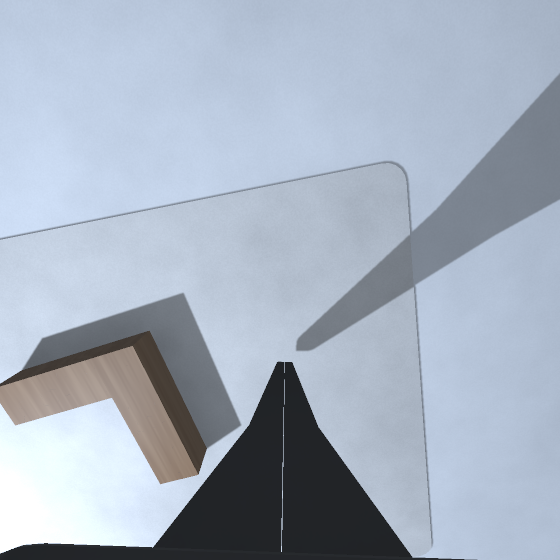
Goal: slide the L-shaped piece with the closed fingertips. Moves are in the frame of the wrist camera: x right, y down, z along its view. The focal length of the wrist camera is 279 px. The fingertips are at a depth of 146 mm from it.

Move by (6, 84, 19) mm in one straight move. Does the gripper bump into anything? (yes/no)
no
